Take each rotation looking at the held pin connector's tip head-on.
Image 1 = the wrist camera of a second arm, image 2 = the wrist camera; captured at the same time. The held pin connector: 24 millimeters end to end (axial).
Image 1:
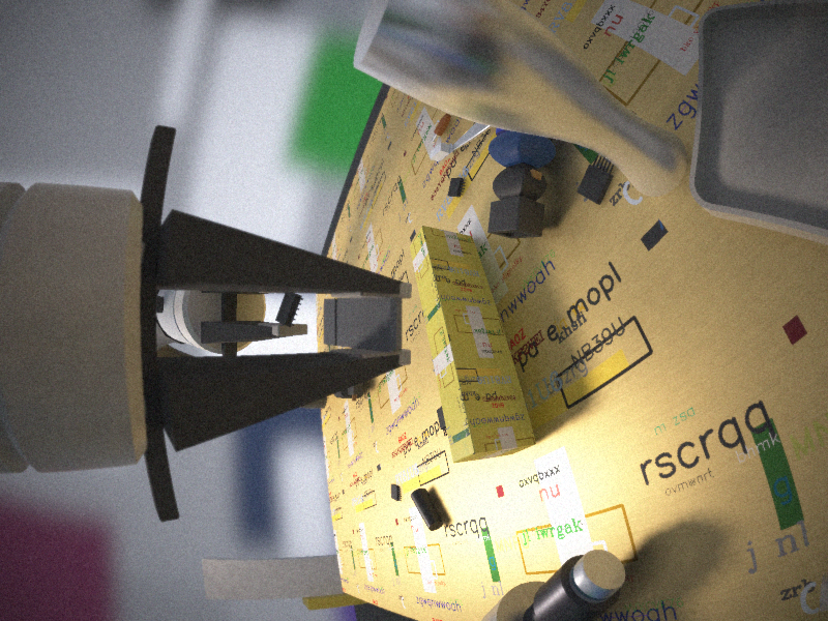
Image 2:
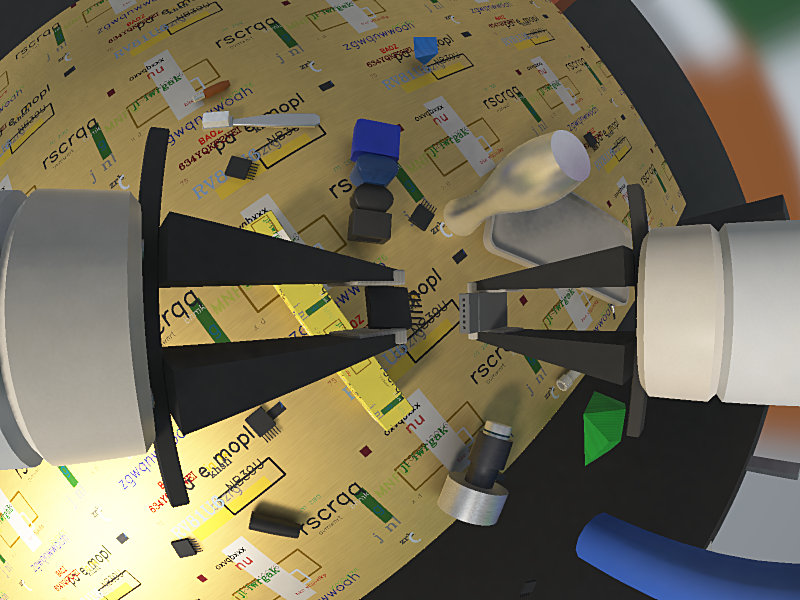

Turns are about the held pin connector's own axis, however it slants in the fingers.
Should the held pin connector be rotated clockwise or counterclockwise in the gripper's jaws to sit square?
counterclockwise
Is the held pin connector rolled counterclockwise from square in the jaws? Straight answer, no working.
no
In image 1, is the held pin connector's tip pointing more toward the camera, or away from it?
toward
